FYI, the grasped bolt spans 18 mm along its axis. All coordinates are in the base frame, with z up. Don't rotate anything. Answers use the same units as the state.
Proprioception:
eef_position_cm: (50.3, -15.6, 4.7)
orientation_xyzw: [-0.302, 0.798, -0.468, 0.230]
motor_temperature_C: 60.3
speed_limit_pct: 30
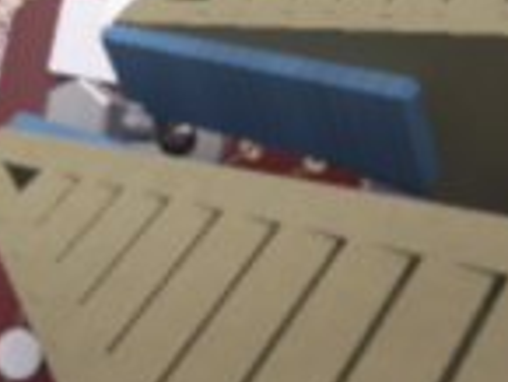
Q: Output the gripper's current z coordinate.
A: 4.7
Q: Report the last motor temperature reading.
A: 60.3 C
